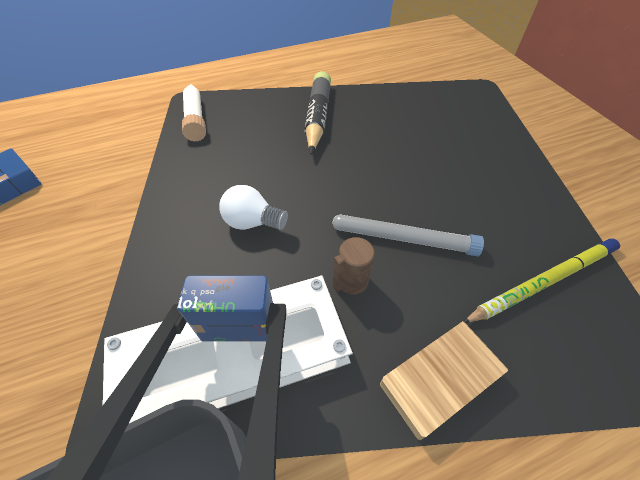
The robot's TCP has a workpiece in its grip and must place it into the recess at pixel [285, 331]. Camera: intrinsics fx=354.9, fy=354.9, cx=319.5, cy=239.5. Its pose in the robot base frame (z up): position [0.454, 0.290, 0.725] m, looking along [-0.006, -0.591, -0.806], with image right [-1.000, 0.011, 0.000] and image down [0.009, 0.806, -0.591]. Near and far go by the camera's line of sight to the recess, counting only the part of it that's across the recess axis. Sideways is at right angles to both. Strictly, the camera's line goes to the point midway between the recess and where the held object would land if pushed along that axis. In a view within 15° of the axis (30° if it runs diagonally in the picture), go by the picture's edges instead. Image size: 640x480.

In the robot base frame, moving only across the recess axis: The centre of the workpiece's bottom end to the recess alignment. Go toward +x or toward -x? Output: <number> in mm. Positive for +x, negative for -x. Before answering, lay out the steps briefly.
Move to the right ≈ 21.8 mm, along [-0.93, -0.37, 0.00]
Move away from the viewer ≈ -7.2 mm, along [0.37, -0.93, 0.00]
x: 21.8 × -0.93 + -7.2 × 0.37 = -22.9 mm
Answer: -22.9
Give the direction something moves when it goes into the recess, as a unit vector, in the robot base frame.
[0.00, 0.00, -1.00]
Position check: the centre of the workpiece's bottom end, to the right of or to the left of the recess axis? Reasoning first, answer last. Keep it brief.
Leading end at [238, 325], recess at [285, 331]
Gap along the axis ≈ 12.5 mm
Pushed straight in, it lands at [242, 334]
Its miss has a component of 41.3 px to the left
Scale that way ≈ 1.9 px/mm
Offset = 41.3 / 1.9 = 21.7 mm
Answer: left
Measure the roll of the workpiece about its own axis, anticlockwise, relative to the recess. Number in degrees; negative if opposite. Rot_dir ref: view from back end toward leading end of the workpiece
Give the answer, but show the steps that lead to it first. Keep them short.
Across its leading end, its midline runs from [204, 325] to [273, 325]
Matched to the recess, that would run from [203, 335] to [272, 315]
So it's rolled about 18° clockwise
Answer: -18
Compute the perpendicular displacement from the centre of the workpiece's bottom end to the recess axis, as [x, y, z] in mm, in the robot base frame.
[-22.9, -1.4, 0.0]
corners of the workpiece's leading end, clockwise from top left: [207, 310], [274, 310], [272, 340], [200, 340]
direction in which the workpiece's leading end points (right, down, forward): [0.00, 0.59, 0.81]
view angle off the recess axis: 22°
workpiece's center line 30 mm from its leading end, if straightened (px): [226, 298]
